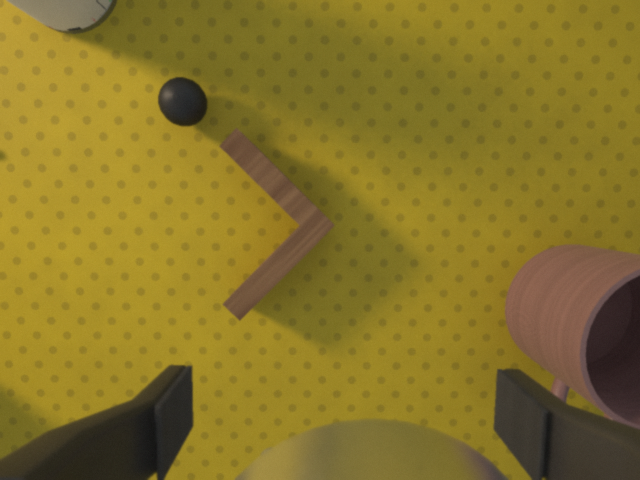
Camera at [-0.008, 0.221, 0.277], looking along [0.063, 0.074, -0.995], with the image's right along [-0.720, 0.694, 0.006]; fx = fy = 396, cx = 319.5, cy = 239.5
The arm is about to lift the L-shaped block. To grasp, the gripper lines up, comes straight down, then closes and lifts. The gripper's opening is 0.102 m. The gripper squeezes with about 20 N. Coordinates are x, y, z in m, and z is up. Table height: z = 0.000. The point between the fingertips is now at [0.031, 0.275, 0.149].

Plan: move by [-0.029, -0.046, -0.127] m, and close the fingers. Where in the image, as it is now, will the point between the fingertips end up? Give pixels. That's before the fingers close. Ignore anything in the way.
[313, 221]

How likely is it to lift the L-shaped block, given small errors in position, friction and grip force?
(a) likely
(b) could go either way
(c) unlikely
a

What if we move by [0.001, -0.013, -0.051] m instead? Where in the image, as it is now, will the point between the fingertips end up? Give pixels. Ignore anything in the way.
[316, 324]

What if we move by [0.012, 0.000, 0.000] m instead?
[319, 420]
